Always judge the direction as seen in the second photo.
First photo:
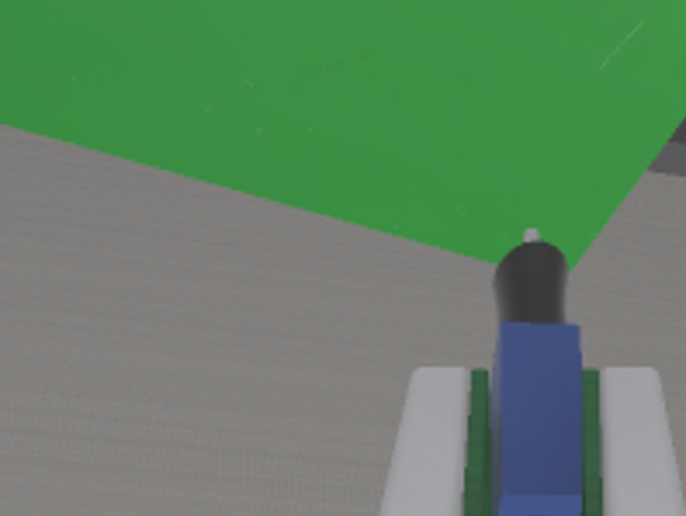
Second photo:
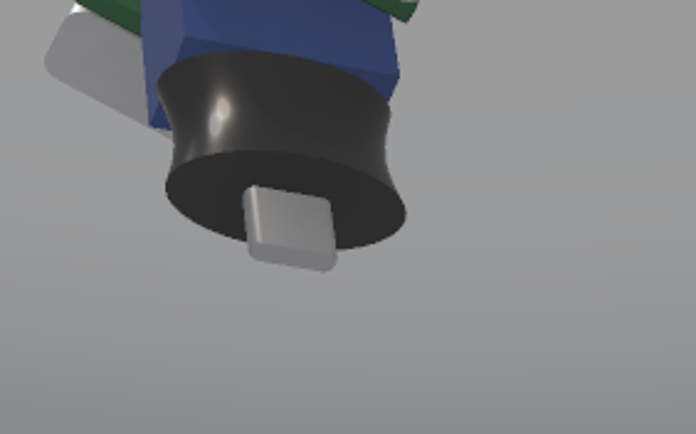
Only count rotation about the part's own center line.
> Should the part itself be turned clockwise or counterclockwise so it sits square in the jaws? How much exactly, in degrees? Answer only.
7° clockwise
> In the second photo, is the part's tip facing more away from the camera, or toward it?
Toward
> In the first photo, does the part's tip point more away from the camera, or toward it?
Away
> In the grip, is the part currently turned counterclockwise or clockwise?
Counterclockwise
